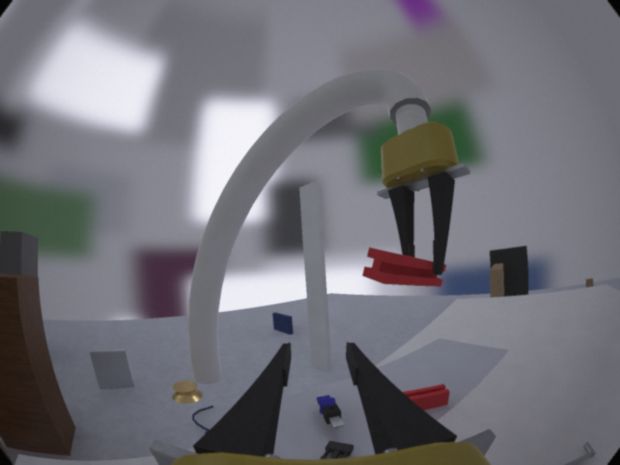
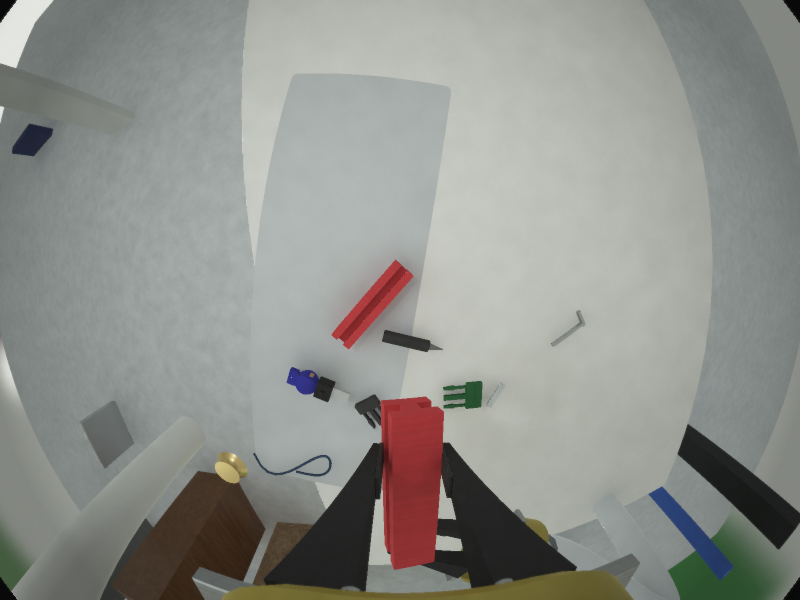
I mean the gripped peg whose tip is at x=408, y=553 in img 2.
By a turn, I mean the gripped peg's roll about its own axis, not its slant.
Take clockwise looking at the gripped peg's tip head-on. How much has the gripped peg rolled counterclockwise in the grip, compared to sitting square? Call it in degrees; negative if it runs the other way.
-15
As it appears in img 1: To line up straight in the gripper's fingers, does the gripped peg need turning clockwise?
No
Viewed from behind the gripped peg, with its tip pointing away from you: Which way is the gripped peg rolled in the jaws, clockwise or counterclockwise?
Counterclockwise
